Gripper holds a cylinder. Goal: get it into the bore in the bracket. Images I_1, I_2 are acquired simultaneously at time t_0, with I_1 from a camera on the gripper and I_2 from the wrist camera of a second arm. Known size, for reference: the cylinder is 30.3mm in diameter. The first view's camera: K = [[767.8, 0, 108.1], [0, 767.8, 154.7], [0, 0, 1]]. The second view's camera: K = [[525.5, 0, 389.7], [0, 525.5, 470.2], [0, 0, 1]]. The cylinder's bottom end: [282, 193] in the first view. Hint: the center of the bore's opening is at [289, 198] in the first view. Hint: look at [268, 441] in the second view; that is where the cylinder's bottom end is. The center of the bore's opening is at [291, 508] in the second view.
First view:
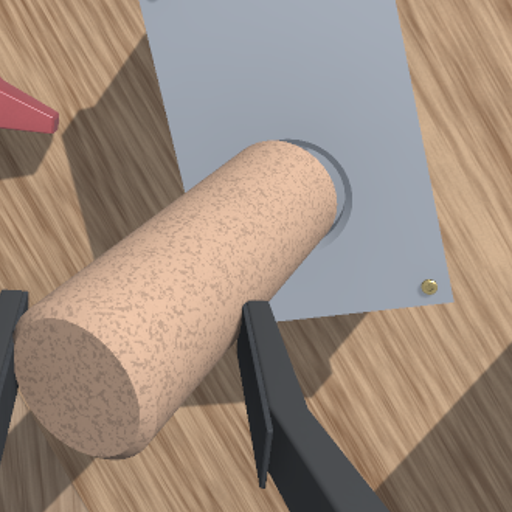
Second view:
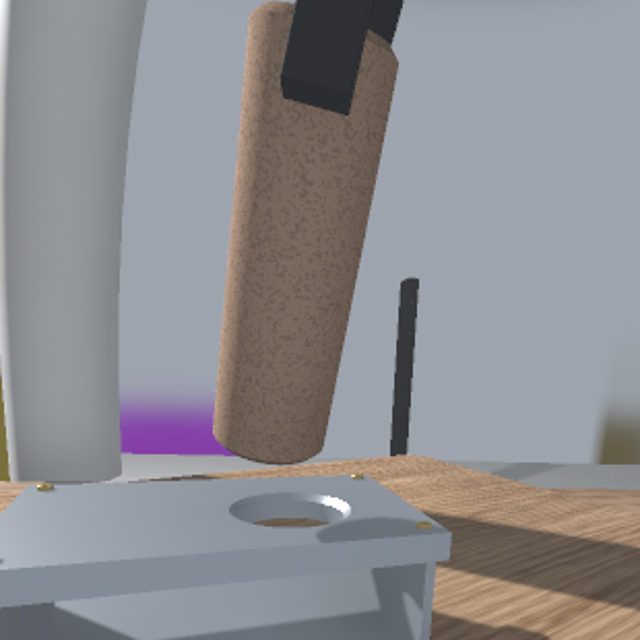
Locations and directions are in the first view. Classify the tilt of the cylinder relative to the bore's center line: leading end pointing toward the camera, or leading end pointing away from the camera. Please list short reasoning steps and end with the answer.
Leading end at [282, 193]
50 mm back along its center line: [192, 276]
If it were straight, that would be at [257, 256]
The difference has a component of 46.7 px away from the camera
At about 4.5 px/mm, that's 46.7 / 4.5 = 10.4 mm
Its tail end leans asin(10.4 / 50) = 12° that way, so its leading end points toward the camera
Final answer: Toward

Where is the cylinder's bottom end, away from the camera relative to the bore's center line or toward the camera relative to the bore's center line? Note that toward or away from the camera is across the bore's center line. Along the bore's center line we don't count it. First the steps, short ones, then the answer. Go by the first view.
The first view: leading end at [282, 193], bore at [289, 198]
The second view: leading end at [268, 441], bore at [291, 508]
Let g be the gap along the axis, d the offset away from the first view's camera, and s the offset to the right in the first view
s ≈ -2.2 mm
In the first view it looks -0.7 mm out along the axis: 0.28 g + 0.96 d + 0.02 s = -0.7
In the second view it looks 18.5 mm out along the axis: 0.96 g - 0.09 d + 0.28 s = 18.5
Solving: g = 19.3 mm, d = -6.3 mm
Final answer: Toward

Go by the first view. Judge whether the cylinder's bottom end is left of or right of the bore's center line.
Left

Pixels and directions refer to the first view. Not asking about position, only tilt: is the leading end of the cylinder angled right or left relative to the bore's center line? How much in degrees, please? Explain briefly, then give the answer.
Leading end at [282, 193]
50 mm back along its center line: [192, 276]
If it were straight, that would be at [257, 256]
The difference has a component of 55.4 px left
At about 4.93 px/mm, that's 55.4 / 4.93 = 11.2 mm
Its tail end leans asin(11.2 / 50) = 13° that way, so its leading end points right
Final answer: Right, 13°
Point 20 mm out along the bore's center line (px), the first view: [282, 218]
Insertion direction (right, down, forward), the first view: [0.31, -0.21, 0.93]
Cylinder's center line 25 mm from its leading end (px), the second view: [281, 356]
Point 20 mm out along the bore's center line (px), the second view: [293, 440]
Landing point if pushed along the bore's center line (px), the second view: [268, 508]
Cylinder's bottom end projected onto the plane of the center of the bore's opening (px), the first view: [288, 175]

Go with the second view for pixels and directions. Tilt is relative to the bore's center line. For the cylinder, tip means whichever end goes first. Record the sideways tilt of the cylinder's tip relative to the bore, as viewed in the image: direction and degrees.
Left, 7°

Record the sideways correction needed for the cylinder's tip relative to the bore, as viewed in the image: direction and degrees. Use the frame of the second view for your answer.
Right, 7°
